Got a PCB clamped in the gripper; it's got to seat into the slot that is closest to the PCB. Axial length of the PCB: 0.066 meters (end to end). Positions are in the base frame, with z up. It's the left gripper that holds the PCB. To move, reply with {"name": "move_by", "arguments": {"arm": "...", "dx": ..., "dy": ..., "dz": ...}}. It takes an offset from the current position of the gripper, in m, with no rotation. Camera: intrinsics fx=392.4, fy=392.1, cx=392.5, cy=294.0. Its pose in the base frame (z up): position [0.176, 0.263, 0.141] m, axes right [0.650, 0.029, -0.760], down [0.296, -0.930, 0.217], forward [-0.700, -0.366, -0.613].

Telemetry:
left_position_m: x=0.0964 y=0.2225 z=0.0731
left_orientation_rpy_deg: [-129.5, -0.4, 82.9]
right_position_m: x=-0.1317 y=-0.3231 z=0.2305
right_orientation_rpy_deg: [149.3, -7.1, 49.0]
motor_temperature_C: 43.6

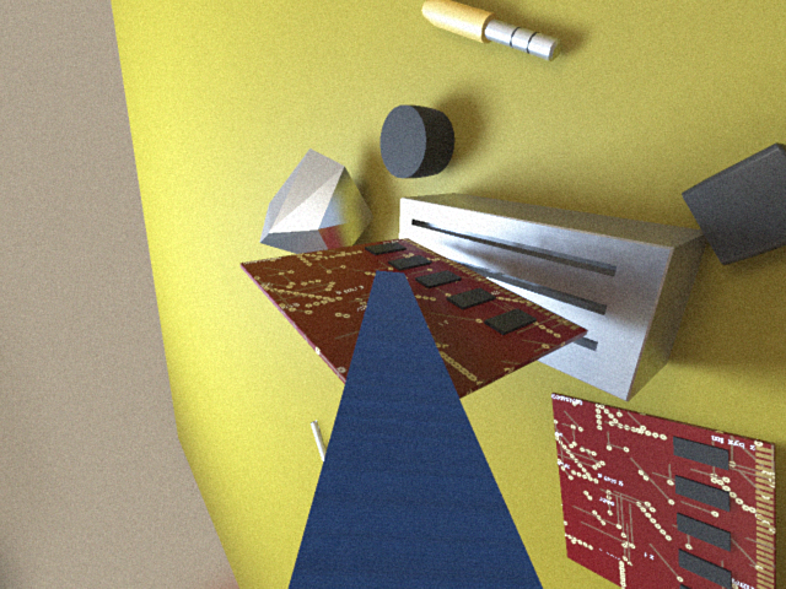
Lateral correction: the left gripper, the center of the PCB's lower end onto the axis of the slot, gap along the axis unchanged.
{"name": "move_by", "arguments": {"arm": "left", "dx": -0.0003, "dy": 0.0000, "dz": 0.0000}}
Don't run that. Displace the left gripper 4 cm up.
{"name": "move_by", "arguments": {"arm": "left", "dx": 0.0000, "dy": 0.0000, "dz": 0.0400}}
